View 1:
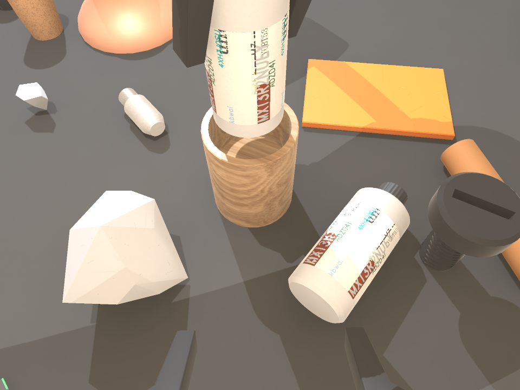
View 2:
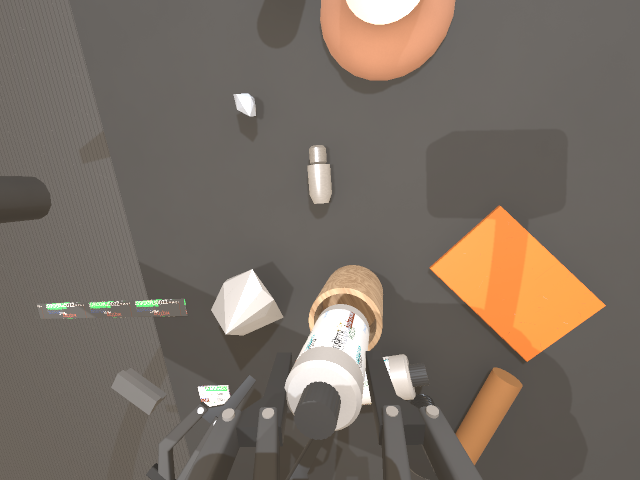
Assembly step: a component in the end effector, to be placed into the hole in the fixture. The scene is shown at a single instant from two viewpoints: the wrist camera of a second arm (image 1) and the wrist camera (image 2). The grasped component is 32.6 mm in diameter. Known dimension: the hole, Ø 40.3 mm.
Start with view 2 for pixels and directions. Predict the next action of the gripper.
It's lined up and straight, so push it straight in.
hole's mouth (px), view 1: (249, 126)
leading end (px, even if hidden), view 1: (248, 113)
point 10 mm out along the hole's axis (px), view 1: (249, 111)
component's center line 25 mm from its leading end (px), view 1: (246, 70)
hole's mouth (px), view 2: (344, 323)
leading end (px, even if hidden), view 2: (342, 328)
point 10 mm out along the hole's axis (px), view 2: (342, 330)
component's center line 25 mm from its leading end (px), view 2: (336, 348)
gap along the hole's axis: 7.9 mm
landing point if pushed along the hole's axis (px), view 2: (344, 322)
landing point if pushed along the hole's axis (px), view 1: (249, 125)
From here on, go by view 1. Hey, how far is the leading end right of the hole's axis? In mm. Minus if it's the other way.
-0.3
